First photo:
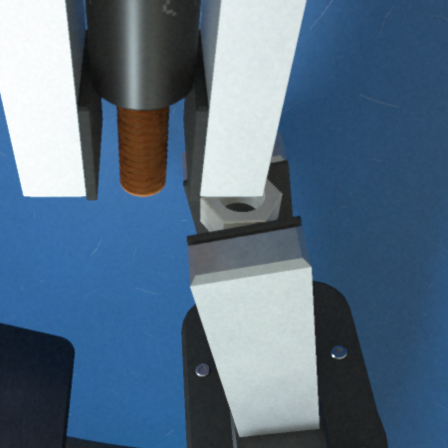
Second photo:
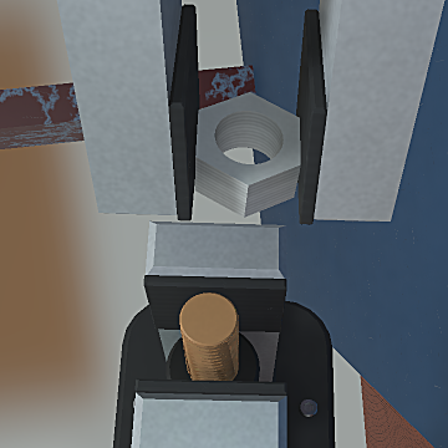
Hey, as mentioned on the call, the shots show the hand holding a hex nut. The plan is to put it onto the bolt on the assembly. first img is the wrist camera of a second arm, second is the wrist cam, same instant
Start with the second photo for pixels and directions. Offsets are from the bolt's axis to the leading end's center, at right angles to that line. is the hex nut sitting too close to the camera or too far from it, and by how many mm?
too far from the camera, 17.7 mm

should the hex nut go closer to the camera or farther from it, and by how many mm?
closer to the camera, 17.7 mm

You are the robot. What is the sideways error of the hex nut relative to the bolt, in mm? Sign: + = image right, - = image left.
+5.2 mm

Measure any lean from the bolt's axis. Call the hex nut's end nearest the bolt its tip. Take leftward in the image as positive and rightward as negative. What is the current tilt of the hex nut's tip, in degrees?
3.8°

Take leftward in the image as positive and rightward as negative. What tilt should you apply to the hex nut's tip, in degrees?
-3.8°

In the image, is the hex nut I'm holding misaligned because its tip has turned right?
No

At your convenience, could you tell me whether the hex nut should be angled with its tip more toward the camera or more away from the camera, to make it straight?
Away

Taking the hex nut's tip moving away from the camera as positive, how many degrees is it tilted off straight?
-3.8°

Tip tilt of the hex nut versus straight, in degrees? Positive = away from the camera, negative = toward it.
-3.8°
